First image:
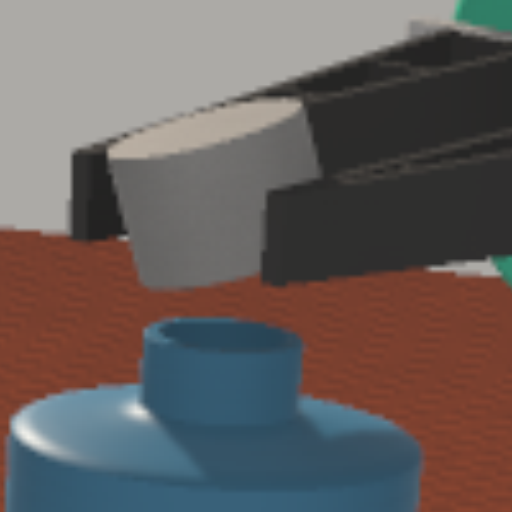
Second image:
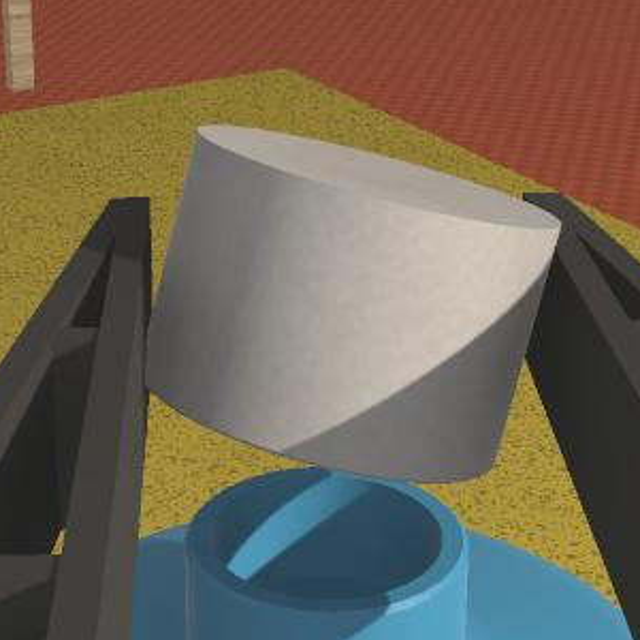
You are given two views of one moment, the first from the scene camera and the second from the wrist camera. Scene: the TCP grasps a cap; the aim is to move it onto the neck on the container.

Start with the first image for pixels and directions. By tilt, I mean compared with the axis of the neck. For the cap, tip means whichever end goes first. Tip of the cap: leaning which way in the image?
Right
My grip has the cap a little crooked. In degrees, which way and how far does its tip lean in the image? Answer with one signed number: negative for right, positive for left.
-18.4°
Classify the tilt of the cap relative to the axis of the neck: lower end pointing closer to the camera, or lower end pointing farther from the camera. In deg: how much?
farther, 0.3°
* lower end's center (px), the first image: (238, 258)
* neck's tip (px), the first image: (224, 334)
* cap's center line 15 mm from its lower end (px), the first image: (212, 159)
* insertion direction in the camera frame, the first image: [-0.08, 0.97, 0.22]
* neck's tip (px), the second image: (326, 533)
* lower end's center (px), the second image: (315, 413)
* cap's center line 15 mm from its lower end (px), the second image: (363, 231)
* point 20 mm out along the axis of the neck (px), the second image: (328, 308)
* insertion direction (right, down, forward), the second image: [0.01, 0.94, 0.33]
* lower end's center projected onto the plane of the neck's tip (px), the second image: (314, 538)
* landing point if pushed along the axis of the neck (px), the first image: (232, 335)
